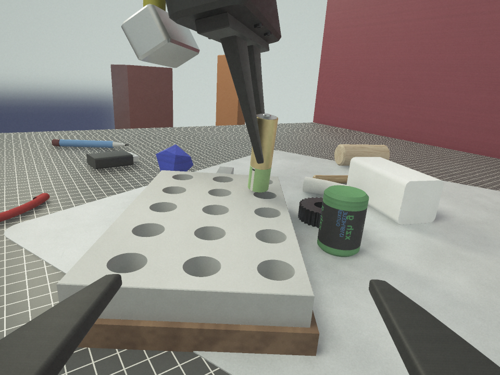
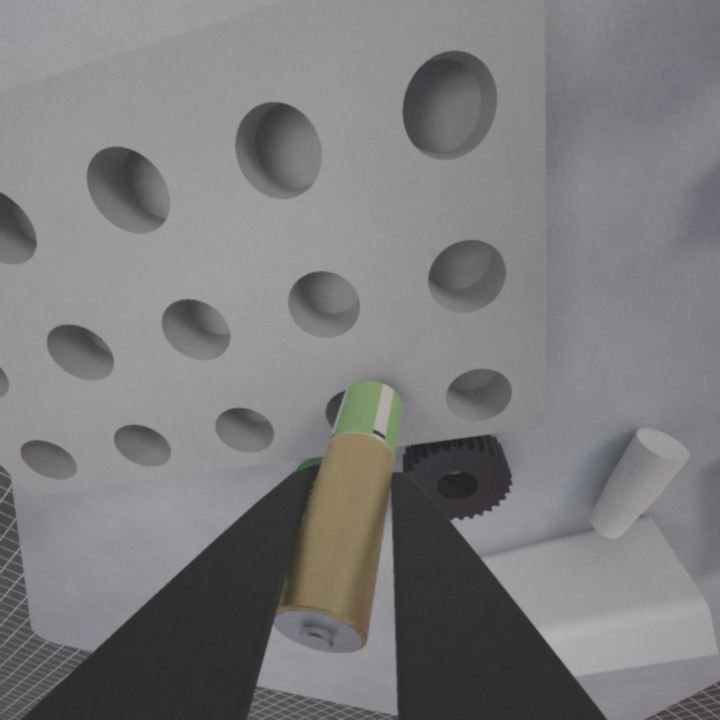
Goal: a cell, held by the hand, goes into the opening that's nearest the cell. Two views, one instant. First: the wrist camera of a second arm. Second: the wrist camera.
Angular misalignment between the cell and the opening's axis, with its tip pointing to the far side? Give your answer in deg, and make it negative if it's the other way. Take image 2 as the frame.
-5
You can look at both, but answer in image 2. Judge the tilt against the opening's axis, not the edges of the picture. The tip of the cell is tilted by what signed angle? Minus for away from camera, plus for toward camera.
+5°
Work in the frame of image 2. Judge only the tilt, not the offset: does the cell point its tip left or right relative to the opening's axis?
right
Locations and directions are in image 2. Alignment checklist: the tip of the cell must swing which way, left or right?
left
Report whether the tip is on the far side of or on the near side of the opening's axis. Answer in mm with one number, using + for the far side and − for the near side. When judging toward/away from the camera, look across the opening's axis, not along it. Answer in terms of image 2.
-6.0
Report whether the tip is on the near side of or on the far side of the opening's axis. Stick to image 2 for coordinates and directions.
near side
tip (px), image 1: [257, 188]
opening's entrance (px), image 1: [264, 194]
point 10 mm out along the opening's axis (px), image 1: [266, 180]
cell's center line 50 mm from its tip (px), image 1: [266, 116]
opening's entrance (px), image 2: [356, 414]
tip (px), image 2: [372, 403]
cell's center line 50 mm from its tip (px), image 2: [317, 633]
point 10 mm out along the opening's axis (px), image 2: [353, 441]
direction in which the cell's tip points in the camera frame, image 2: [0.18, -0.57, 0.80]
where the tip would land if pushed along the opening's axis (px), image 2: [373, 396]
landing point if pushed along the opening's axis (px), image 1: [257, 191]
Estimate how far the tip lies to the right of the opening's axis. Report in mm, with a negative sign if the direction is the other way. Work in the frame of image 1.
-5.1
